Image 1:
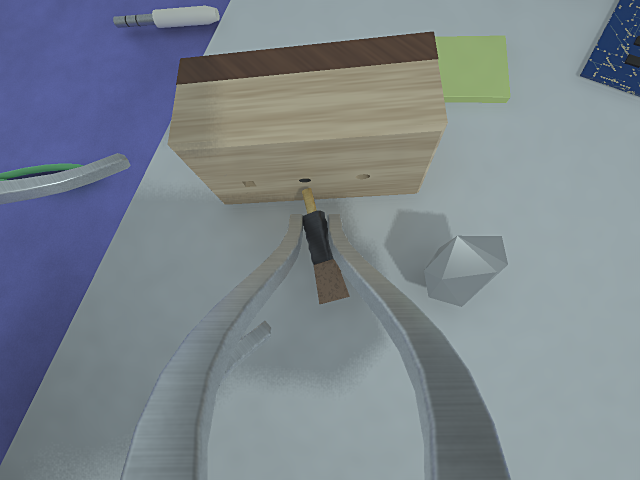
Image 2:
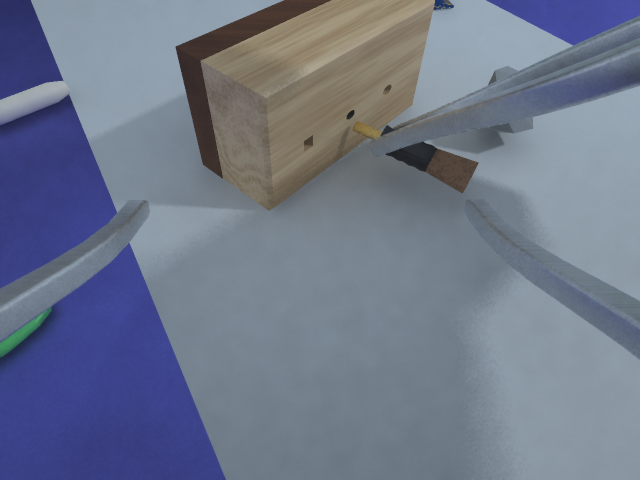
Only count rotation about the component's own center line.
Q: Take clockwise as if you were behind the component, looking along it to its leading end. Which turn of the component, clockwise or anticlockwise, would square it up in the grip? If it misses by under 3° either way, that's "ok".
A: clockwise

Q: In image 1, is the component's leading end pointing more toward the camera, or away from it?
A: away

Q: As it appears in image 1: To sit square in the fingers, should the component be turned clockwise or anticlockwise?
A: clockwise

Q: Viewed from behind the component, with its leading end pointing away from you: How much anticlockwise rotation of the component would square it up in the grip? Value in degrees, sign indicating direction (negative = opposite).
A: -26
